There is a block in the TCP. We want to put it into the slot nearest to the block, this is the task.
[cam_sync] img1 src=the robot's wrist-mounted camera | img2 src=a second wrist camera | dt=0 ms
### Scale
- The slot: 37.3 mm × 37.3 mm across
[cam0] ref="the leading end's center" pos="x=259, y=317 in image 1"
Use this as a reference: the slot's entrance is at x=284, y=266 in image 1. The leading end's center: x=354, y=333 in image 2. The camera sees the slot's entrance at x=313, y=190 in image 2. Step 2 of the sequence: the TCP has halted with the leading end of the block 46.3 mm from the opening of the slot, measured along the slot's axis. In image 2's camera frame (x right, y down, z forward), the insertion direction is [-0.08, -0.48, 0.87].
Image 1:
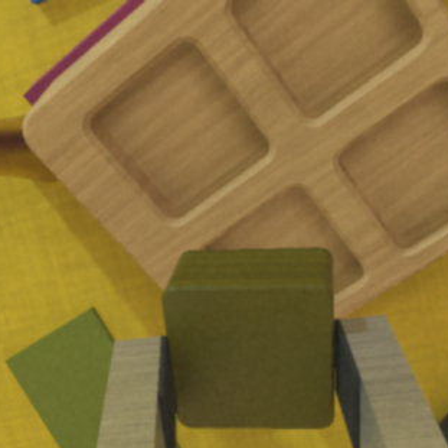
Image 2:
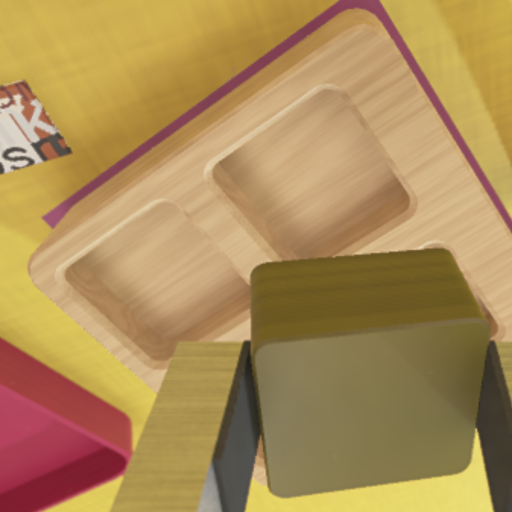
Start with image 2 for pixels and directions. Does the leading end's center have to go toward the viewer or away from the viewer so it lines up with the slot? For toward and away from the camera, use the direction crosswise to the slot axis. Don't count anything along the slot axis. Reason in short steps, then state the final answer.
Image 2: leading end at x=354, y=333, slot at x=313, y=190
Image 1: leading end at x=259, y=317, slot at x=284, y=266
Let g be the gap along the axis, d the offset away from image 2's camera, and s the offset to the right in image 2
s ≈ 7.3 mm
In image 2 it looks 27.0 mm out along the axis: 0.38 g + 0.92 d - 0.06 s = 27.0
In image 1 it looks 11.9 mm out along the axis: 0.47 g - 0.88 d - 0.02 s = 11.9
Solving: g = 45.9 mm, d = 10.8 mm
Final answer: toward

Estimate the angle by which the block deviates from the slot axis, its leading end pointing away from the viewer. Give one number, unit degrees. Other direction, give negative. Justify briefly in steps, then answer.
Leading end at x=354, y=333
20 mm back along its center line: x=372, y=411
If it were straight, that would be at x=361, y=405
The difference has a component of 7.3 px away from the viewer
At about 4.66 px/mm, that's 7.3 / 4.66 = 1.6 mm
Its back end leans asin(1.6 / 20) = 5° that way, so its leading end points toward the viewer
Final answer: -5

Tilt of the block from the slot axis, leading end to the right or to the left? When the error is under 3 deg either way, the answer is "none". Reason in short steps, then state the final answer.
Leading end at x=354, y=333
20 mm back along its center line: x=372, y=411
If it were straight, that would be at x=361, y=405
The difference has a component of 11.3 px to the right
At about 6.12 px/mm, that's 11.3 / 6.12 = 1.8 mm
Its back end leans asin(1.8 / 20) = 5° that way, so its leading end points to the left
Final answer: left

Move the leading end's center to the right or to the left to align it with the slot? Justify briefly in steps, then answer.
Leading end at x=354, y=333, slot at x=313, y=190
Gap along the axis ≈ 46.3 mm
Pushed straight in, it lands at x=344, y=228
Its miss has a component of 29.1 px to the right
Scale that way ≈ 3.99 px/mm
Offset = 29.1 / 3.99 = 7.3 mm
Final answer: left

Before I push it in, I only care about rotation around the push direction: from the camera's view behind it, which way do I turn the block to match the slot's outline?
Counterclockwise

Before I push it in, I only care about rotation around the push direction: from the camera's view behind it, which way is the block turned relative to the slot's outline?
Clockwise
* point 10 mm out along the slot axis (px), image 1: x=285, y=282
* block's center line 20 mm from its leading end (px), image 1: x=251, y=359
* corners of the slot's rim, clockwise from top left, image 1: x=197, y=255, x=299, y=184, x=369, y=276, x=271, y=338
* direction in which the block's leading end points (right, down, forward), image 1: [0.09, -0.49, 0.87]
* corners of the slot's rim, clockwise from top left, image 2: x=204, y=173, x=332, y=84, x=416, y=207, x=297, y=281
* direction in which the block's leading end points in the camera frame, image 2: [-0.17, -0.54, 0.82]
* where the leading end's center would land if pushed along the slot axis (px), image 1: x=257, y=235
